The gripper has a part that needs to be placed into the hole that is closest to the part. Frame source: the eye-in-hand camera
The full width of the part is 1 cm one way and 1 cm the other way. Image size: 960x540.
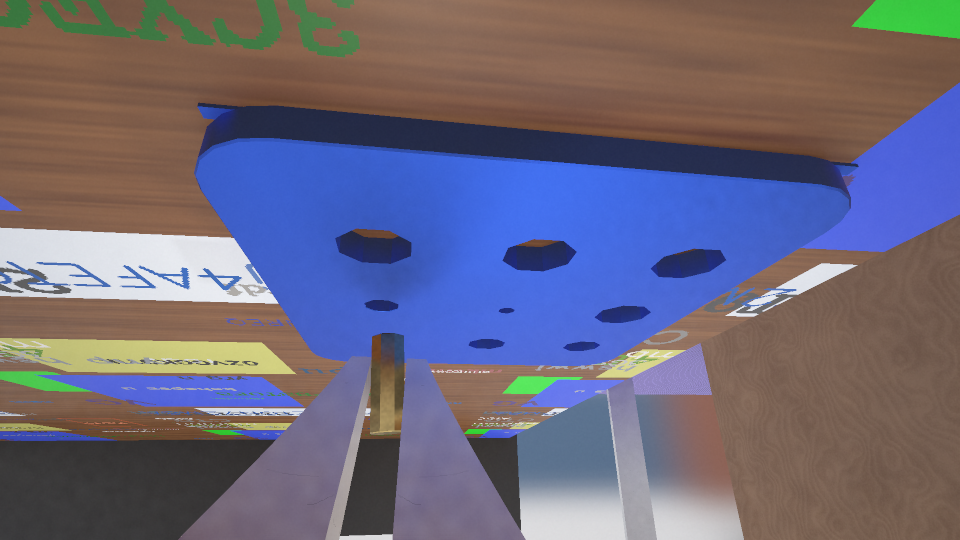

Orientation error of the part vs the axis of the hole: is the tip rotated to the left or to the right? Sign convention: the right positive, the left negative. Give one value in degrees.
-3
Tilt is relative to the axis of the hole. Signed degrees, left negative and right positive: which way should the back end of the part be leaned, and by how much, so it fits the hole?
-3°
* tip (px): (388, 337)
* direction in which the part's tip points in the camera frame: [-0.07, -0.92, 0.39]
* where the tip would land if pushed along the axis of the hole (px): (390, 307)
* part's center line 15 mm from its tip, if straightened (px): (385, 384)
